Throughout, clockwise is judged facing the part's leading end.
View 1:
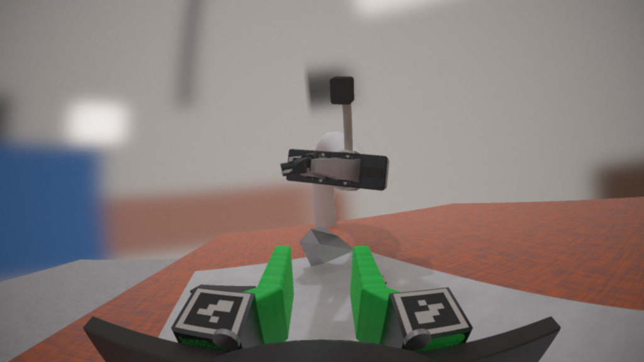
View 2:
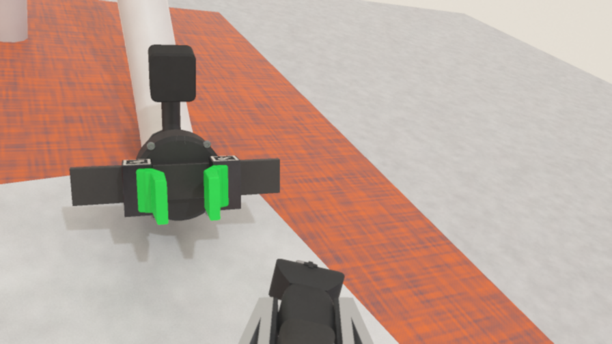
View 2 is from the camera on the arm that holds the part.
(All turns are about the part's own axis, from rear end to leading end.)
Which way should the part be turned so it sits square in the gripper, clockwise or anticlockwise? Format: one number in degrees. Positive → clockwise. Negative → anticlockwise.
13
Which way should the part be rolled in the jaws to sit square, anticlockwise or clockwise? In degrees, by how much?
Clockwise, 13 deg
